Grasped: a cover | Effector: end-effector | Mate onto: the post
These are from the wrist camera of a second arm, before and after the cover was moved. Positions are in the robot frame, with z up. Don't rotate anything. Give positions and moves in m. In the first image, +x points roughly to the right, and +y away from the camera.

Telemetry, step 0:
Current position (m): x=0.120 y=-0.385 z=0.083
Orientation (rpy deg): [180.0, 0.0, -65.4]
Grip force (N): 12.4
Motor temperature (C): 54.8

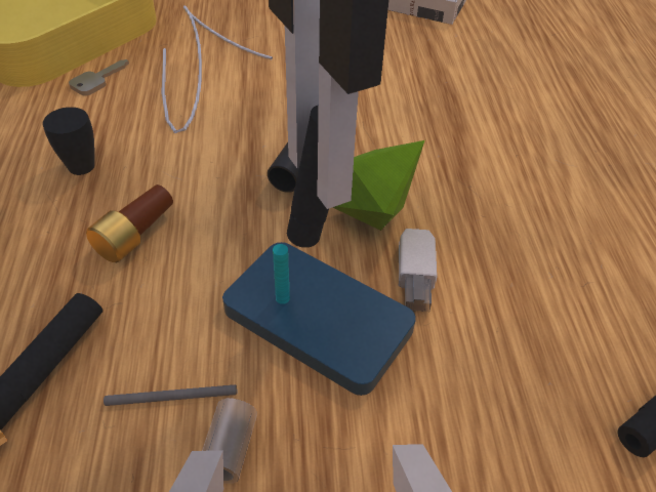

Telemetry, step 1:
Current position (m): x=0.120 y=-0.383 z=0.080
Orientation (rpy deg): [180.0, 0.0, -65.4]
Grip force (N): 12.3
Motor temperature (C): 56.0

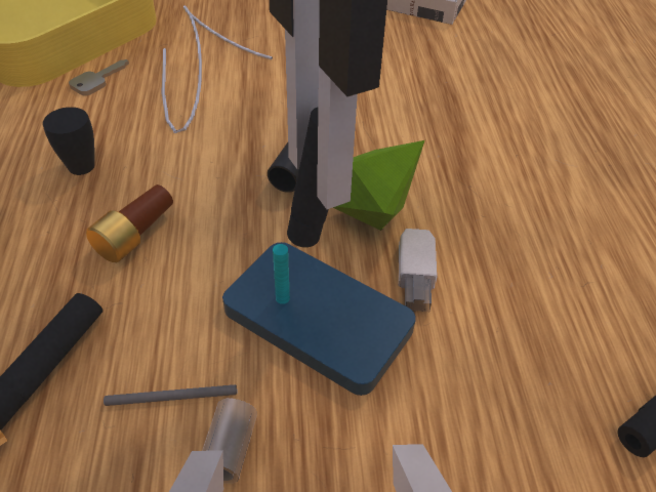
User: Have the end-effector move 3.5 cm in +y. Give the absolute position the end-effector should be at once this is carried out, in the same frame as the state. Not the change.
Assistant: x=0.120 y=-0.348 z=0.080
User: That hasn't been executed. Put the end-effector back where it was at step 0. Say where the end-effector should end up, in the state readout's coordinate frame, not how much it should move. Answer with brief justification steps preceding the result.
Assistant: Now at x=0.120 y=-0.383 z=0.080
Move by x=0.000 y=-0.002 z=0.003
x: 0.120 + 0.000 = 0.120
y: -0.383 - 0.002 = -0.385
z: 0.080 + 0.003 = 0.083
Answer: x=0.120 y=-0.385 z=0.083
